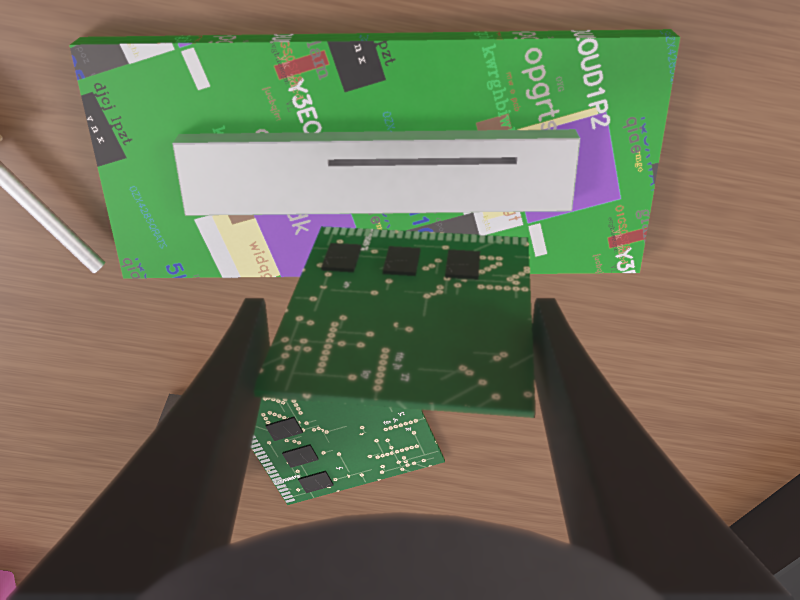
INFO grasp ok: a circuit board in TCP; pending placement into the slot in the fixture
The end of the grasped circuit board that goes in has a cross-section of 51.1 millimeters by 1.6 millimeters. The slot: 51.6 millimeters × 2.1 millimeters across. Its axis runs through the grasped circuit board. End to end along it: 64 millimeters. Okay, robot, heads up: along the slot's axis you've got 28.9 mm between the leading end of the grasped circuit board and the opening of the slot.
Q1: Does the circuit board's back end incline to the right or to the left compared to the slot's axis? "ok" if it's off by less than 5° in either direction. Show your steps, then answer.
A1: Leading end at (423, 234)
50 mm back along its center line: (400, 357)
If it were straight, that would be at (429, 354)
The difference has a component of 29.8 px to the left
At about 5.16 px/mm, that's 29.8 / 5.16 = 5.8 mm
Its back end leans asin(5.8 / 50) = 7° that way, so its leading end points to the right
So: Left

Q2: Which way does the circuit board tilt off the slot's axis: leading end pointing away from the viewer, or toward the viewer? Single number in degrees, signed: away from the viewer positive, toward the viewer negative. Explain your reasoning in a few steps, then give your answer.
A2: Leading end at (423, 234)
50 mm back along its center line: (400, 357)
If it were straight, that would be at (429, 354)
The difference has a component of 2.3 px away from the viewer
At about 4.18 px/mm, that's 2.3 / 4.18 = 0.6 mm
Its back end leans asin(0.6 / 50) = 1° that way, so its leading end points toward the viewer
So: -1

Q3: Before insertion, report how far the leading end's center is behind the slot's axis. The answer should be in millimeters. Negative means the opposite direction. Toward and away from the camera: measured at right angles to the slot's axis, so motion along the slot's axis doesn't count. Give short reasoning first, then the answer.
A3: Leading end at (423, 234), slot at (422, 161)
Gap along the axis ≈ 28.9 mm
Pushed straight in, it lands at (420, 185)
Its miss has a component of 23.9 px away from the viewer
Scale that way ≈ 3.38 px/mm
Offset = 23.9 / 3.38 = 7.1 mm
So: 7.1

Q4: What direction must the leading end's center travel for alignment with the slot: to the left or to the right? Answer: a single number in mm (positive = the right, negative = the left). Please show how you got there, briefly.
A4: Leading end at (423, 234), slot at (422, 161)
Gap along the axis ≈ 28.9 mm
Pushed straight in, it lands at (420, 185)
Its miss has a component of 2.9 px to the left
Scale that way ≈ 3.64 px/mm
Offset = 2.9 / 3.64 = 0.8 mm
So: 0.8
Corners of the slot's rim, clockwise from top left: (327, 159), (517, 157), (516, 164), (328, 166)
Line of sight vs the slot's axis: 22°
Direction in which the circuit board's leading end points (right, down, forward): [0.11, -0.55, 0.83]
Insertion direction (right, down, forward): [0.00, -0.53, 0.85]
